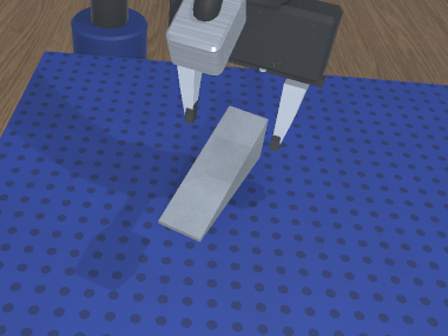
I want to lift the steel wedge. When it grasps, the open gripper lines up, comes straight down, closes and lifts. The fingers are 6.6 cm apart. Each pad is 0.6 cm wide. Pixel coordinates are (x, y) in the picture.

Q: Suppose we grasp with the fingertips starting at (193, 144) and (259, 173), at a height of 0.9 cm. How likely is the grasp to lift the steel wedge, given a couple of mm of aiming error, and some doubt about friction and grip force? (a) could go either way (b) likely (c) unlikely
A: b
